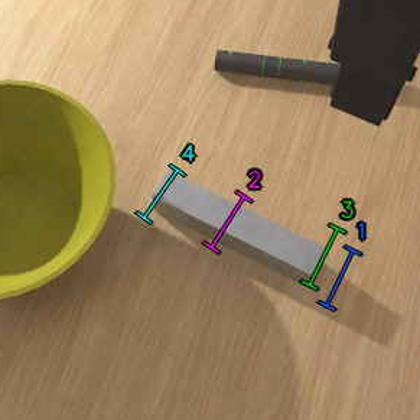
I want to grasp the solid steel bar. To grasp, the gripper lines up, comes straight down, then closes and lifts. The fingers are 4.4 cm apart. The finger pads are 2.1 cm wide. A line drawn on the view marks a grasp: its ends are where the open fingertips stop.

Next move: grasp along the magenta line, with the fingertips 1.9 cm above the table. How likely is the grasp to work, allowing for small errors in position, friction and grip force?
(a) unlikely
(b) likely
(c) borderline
b
